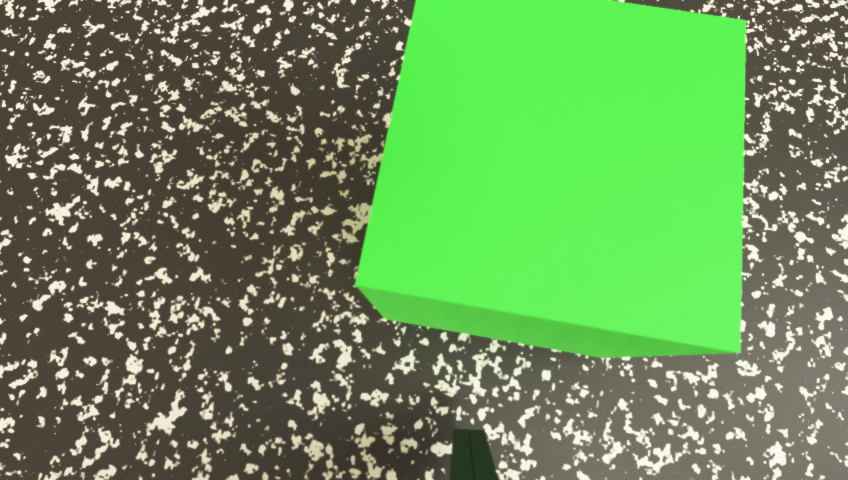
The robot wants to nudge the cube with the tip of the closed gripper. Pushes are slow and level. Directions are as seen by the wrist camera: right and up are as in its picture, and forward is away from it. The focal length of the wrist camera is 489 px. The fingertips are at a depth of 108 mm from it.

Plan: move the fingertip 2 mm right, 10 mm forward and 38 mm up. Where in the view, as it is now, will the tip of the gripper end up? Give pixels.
[471, 269]

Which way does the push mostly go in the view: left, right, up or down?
up

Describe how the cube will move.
It slides, and turns clockwise by about 10° (seen from above).
